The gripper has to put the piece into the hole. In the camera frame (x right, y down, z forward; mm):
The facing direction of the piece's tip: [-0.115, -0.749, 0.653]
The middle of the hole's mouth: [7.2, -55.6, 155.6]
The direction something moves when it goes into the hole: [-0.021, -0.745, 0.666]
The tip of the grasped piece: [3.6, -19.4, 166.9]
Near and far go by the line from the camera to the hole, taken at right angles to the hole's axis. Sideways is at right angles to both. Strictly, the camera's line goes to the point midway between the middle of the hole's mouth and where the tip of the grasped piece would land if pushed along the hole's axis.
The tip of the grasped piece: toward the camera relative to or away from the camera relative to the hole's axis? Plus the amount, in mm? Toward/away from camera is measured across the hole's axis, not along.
Away, 32.1 mm

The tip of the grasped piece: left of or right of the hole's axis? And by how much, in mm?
Left, 6.8 mm

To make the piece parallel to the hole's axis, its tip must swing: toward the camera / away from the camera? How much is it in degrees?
Away, 1°

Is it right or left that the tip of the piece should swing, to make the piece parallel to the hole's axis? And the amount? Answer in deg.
Right, 5°
